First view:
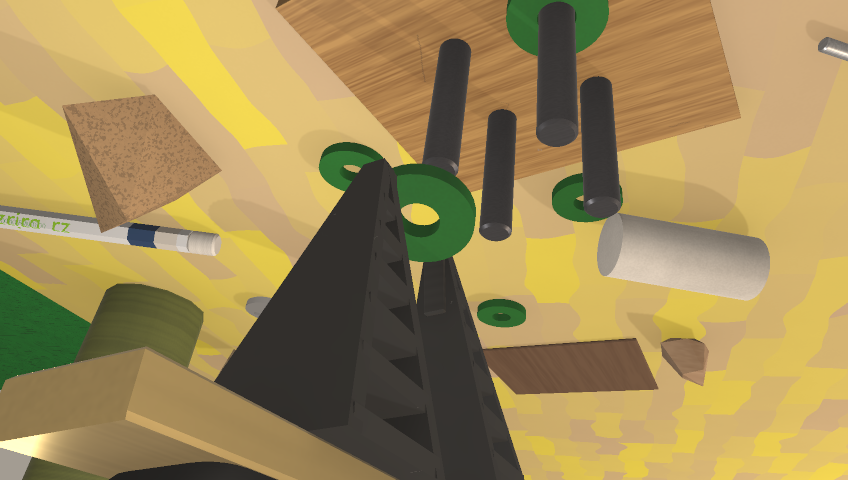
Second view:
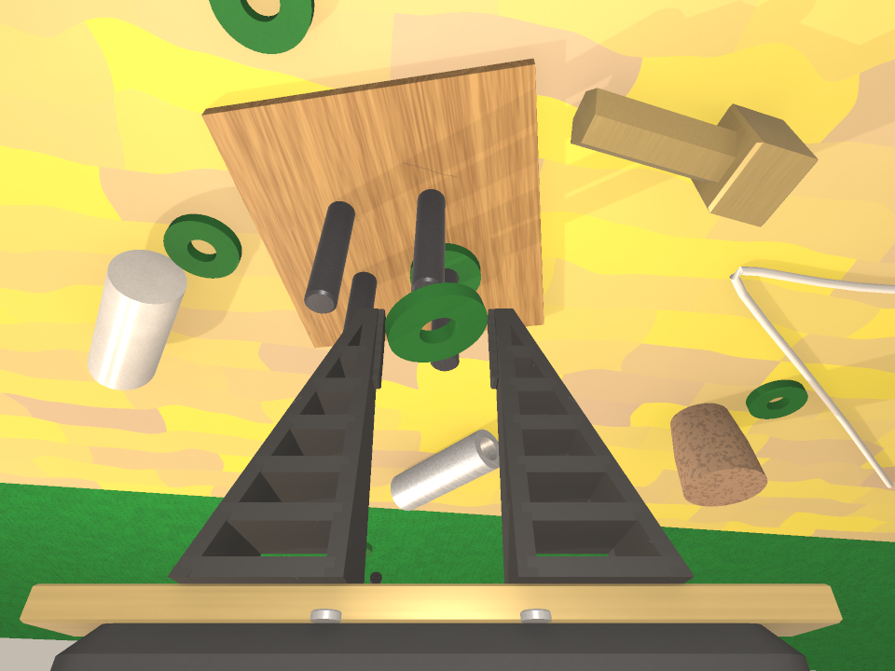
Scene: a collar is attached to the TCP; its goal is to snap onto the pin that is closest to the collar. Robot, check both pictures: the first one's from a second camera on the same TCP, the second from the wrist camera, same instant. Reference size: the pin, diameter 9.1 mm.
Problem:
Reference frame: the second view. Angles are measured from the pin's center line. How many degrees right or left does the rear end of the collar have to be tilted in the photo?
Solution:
16° left.

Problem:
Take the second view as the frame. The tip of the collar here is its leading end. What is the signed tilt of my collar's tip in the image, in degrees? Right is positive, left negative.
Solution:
-16°

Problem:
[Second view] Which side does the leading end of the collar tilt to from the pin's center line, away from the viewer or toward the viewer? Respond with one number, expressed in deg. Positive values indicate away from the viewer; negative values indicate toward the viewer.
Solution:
-5

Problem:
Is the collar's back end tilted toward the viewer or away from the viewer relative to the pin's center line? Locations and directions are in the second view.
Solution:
away

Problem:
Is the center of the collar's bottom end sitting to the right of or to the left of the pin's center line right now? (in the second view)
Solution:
right

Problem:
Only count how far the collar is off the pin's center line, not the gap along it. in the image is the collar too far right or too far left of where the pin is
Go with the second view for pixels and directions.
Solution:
too far right

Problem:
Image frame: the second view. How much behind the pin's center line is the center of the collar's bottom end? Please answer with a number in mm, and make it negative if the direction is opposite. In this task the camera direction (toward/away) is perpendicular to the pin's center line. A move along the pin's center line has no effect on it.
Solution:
-2.5
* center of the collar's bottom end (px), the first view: (421, 208)
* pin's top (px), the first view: (439, 171)
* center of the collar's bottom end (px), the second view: (434, 317)
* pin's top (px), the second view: (427, 292)
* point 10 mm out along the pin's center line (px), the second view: (426, 318)
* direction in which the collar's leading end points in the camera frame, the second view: [-0.27, -0.76, 0.59]
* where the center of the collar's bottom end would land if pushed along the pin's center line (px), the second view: (435, 285)
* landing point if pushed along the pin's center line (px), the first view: (427, 167)
